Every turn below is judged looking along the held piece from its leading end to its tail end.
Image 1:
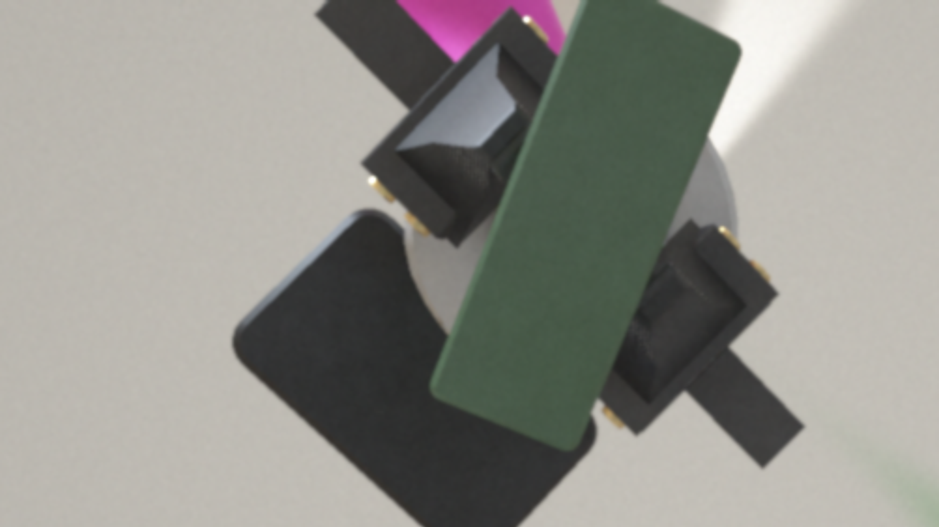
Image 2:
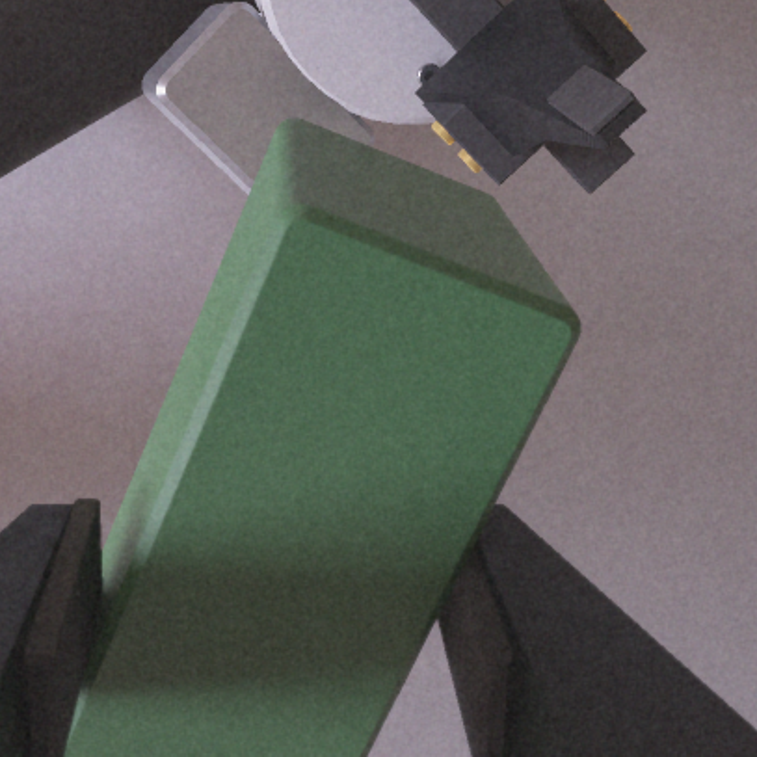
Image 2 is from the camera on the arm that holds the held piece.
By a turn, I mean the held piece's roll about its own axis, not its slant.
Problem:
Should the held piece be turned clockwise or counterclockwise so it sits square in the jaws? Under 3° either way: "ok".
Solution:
clockwise
